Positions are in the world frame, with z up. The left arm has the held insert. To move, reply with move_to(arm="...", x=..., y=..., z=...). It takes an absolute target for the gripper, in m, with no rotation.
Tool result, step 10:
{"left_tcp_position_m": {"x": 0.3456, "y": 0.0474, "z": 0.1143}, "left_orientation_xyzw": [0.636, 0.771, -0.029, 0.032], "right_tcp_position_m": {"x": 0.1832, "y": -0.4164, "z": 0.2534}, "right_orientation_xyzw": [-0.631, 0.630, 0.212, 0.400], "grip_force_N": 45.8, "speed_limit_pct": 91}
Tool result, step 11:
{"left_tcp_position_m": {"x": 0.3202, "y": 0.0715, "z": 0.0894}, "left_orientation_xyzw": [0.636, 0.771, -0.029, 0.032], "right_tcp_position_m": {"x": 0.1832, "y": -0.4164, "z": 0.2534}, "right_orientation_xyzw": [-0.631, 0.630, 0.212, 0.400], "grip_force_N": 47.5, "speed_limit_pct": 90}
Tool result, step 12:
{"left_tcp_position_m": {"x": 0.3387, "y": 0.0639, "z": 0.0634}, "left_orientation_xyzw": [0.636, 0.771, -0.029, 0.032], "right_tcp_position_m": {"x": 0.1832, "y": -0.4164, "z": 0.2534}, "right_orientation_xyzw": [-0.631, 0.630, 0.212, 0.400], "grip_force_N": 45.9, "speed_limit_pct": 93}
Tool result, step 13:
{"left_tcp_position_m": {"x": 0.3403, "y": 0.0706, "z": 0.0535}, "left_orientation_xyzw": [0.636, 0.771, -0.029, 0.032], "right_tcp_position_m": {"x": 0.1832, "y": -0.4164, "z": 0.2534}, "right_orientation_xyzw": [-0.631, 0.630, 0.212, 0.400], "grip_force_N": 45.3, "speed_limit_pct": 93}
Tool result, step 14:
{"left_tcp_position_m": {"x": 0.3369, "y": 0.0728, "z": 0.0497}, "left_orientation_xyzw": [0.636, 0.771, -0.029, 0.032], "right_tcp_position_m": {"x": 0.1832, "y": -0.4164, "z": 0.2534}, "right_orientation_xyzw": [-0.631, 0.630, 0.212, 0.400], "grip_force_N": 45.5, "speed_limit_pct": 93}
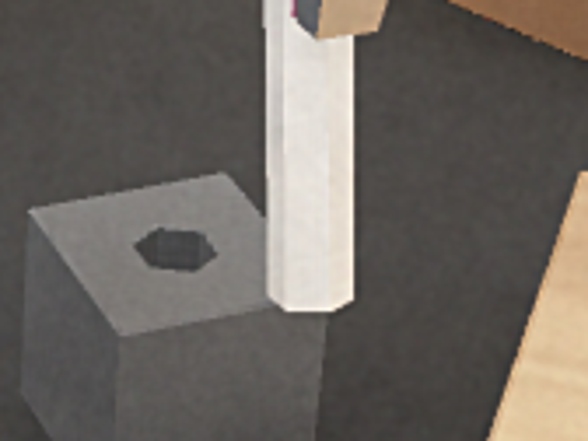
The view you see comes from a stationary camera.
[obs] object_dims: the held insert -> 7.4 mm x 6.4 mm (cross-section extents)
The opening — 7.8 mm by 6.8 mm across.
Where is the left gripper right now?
{"x": 0.3369, "y": 0.0728, "z": 0.0497}
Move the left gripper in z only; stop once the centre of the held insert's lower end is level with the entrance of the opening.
move_to(arm="left", x=0.3369, y=0.0728, z=0.0487)
